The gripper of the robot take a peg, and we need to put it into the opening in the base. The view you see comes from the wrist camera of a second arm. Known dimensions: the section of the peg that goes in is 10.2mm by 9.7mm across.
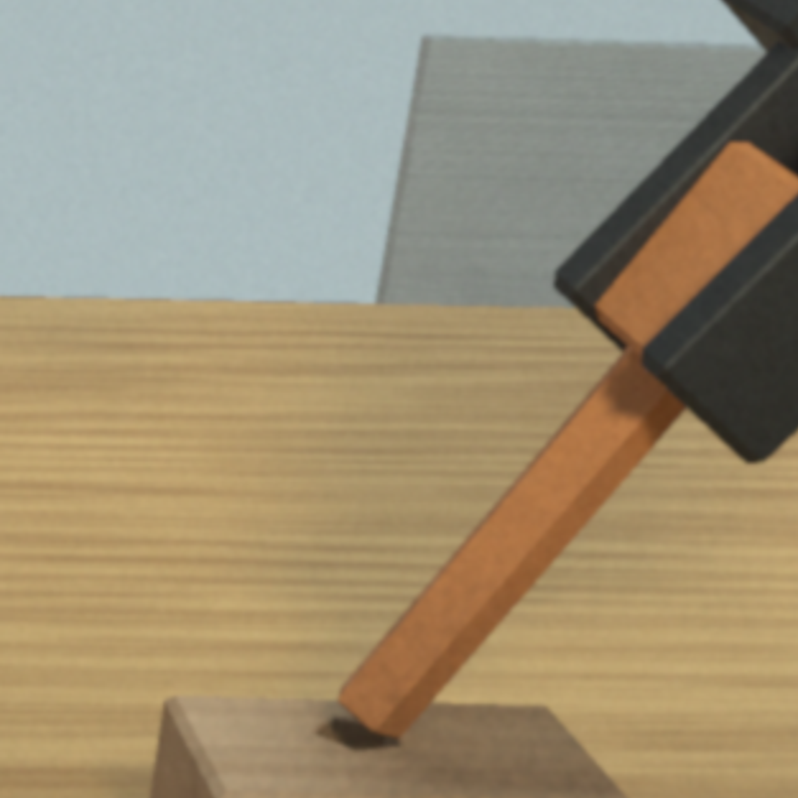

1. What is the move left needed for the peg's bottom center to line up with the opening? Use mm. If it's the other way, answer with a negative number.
0.3
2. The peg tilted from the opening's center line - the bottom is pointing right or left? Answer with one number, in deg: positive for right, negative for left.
-29
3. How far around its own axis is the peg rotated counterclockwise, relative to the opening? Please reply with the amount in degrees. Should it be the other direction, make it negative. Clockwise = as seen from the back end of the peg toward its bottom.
14
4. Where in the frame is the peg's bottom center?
(364, 715)
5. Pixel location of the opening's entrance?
(358, 733)
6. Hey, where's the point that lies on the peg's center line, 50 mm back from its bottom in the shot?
(641, 391)
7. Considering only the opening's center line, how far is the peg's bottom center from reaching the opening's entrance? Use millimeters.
2.5 mm
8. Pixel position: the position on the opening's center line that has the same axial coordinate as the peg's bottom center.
(362, 715)
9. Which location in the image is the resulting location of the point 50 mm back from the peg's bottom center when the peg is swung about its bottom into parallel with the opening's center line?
(439, 321)
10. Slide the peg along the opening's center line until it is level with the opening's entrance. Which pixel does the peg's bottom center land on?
(361, 733)
